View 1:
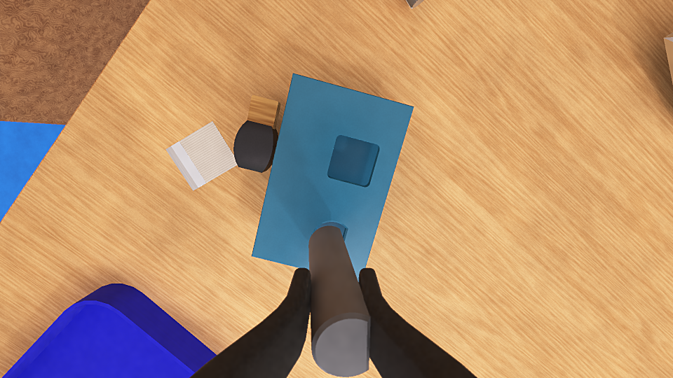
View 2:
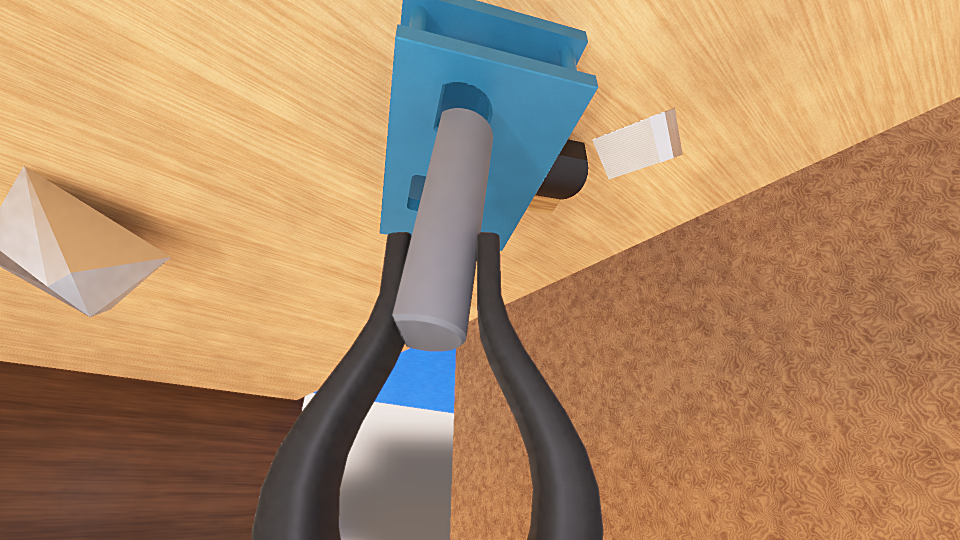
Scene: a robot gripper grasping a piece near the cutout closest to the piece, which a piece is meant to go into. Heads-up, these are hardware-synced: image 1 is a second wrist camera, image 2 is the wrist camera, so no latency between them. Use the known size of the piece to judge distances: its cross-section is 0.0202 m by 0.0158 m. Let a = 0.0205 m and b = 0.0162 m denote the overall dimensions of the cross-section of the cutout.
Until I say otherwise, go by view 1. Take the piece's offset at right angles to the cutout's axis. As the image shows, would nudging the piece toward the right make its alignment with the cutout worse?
No
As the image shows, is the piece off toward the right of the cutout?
No
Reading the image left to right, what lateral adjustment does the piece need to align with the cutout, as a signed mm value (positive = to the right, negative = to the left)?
+1.5 mm
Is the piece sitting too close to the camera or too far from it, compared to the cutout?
Too close
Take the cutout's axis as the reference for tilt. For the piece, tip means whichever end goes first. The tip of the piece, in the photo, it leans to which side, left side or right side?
left
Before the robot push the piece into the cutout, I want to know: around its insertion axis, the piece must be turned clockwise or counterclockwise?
Clockwise
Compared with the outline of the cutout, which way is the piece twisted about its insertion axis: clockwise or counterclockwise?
It's twisted counterclockwise.
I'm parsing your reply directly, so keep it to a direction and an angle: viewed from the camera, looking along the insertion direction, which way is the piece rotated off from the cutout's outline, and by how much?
counterclockwise 15°
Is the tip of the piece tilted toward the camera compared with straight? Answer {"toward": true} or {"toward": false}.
{"toward": true}
